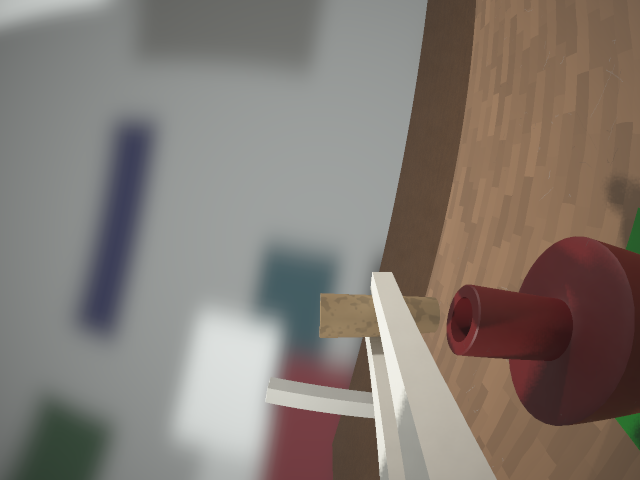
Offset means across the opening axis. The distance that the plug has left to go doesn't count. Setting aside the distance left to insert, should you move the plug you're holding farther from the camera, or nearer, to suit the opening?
Nearer

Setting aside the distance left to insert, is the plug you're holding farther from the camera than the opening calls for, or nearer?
Farther

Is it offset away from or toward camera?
Away

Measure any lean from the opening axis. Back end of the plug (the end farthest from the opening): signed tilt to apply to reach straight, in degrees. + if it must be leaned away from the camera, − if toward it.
-2°

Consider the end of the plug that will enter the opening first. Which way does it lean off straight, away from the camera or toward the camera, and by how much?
Toward the camera, 2°

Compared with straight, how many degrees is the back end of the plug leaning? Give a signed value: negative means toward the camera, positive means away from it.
+2°

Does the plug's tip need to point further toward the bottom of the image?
Yes
